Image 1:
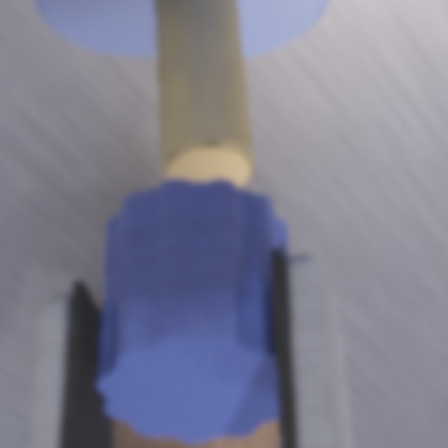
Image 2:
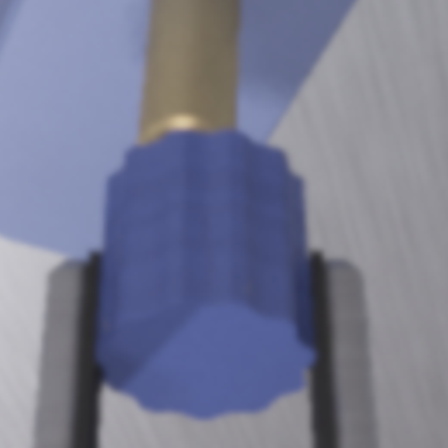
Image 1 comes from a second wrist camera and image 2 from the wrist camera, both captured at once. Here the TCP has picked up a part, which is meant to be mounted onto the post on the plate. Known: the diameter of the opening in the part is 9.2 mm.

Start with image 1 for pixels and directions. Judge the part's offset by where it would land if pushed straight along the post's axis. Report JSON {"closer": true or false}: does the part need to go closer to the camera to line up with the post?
{"closer": true}

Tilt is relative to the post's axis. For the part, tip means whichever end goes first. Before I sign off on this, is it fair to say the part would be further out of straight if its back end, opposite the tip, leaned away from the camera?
No

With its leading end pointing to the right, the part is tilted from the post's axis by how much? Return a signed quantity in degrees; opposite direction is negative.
3

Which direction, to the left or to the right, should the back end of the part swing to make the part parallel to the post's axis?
Right
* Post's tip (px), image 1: [208, 173]
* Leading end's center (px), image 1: [196, 233]
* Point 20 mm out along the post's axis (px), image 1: [222, 366]
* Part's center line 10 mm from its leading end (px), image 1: [197, 327]
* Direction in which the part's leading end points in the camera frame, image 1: [0.00, -0.68, 0.73]
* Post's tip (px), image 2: [185, 157]
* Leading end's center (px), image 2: [205, 190]
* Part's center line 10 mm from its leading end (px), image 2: [205, 292]
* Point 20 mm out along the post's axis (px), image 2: [173, 353]
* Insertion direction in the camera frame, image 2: [0.04, -0.65, 0.76]
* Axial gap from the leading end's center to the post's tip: 5 mm
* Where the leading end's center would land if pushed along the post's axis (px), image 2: [207, 144]
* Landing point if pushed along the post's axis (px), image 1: [193, 187]
